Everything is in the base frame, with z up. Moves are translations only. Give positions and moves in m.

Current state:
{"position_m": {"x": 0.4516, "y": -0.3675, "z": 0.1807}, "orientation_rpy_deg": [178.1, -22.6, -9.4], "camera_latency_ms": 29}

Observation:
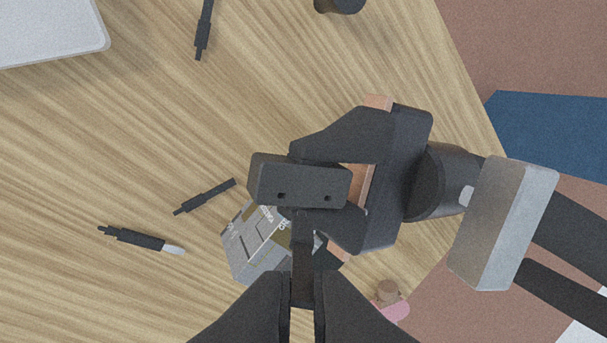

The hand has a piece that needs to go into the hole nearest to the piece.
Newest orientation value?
[178.1, -22.6, -9.4]

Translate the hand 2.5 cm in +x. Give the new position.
{"x": 0.4766, "y": -0.3675, "z": 0.1807}
